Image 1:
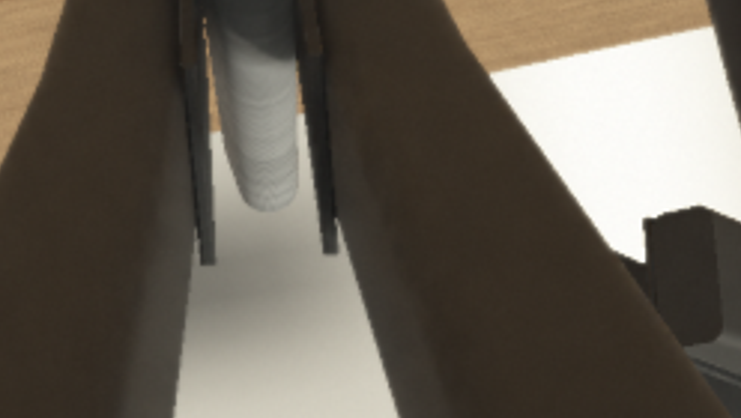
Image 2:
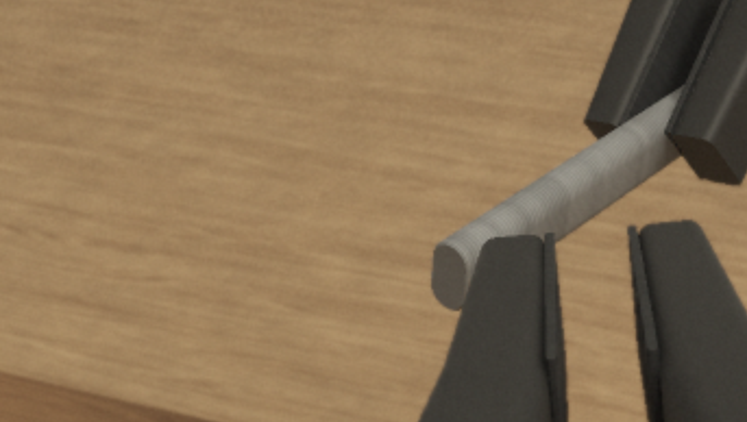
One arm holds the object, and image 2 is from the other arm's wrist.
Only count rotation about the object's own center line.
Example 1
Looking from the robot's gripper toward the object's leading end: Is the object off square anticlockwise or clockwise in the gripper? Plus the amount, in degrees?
Anticlockwise, 14°
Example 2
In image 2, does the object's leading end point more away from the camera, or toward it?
Toward
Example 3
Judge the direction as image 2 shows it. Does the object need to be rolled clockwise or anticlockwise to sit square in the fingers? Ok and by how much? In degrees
Anticlockwise, 14°
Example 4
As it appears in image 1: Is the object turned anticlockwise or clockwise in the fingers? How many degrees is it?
Anticlockwise, 14°
